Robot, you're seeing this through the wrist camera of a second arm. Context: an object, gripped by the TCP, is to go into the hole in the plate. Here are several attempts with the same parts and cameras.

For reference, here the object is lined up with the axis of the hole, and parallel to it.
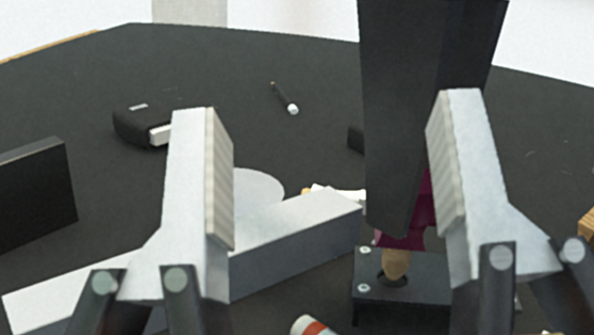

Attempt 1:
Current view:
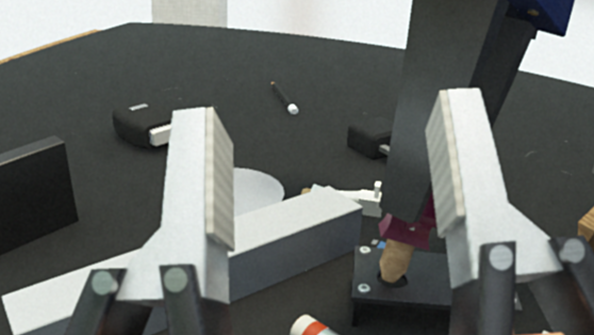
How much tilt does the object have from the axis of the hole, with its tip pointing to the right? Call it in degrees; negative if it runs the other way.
-9
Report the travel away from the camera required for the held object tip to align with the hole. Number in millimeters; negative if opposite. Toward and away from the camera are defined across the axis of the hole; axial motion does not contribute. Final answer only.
5.0

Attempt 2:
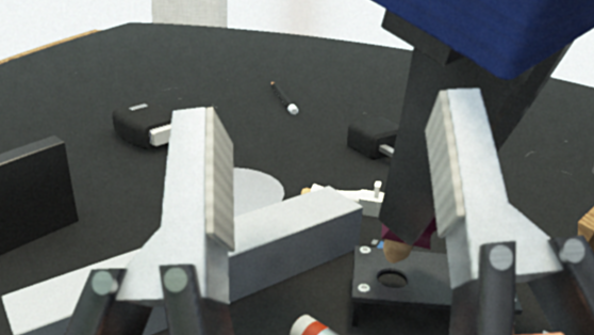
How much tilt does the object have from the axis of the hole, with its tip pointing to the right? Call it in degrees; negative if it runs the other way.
-11
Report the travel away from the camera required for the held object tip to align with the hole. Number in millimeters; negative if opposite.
-4.3

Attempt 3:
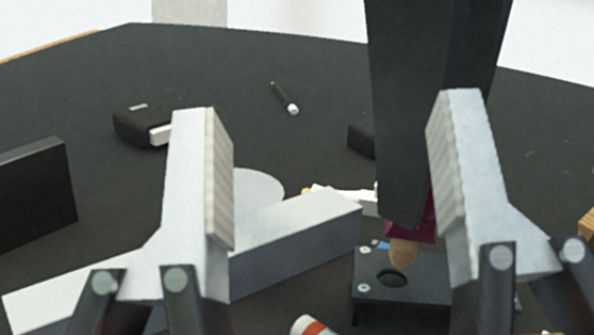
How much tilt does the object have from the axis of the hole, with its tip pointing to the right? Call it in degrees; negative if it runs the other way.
-5
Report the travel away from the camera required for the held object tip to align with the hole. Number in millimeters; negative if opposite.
1.2

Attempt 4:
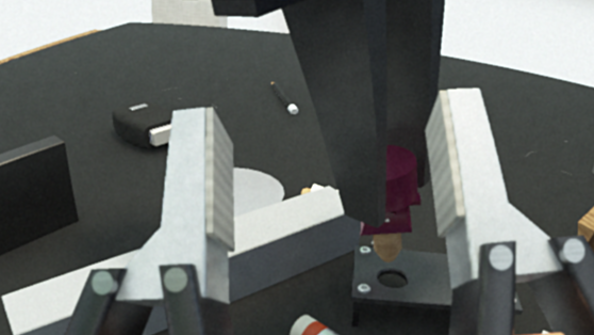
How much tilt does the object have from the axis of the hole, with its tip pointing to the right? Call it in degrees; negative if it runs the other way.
10
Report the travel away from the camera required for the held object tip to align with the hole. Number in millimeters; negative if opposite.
-3.3

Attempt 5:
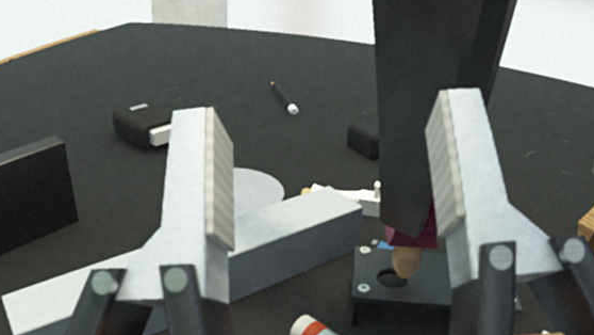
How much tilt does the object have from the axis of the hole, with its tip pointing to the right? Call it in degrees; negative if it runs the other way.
0
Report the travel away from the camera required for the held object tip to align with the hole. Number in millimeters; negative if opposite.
1.9

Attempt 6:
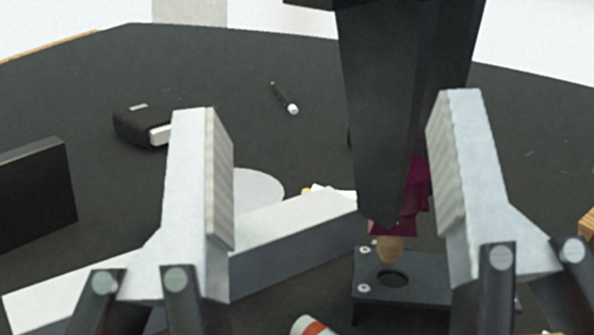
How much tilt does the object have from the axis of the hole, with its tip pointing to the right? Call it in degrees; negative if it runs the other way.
2
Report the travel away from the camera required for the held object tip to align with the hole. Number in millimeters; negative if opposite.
-10.5

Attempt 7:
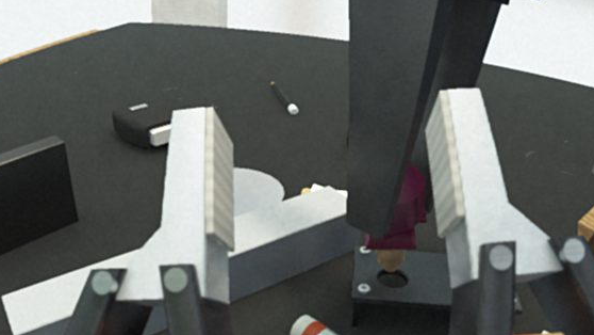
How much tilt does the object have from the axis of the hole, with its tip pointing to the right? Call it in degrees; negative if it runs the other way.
7
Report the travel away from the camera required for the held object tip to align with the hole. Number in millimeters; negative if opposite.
-4.9
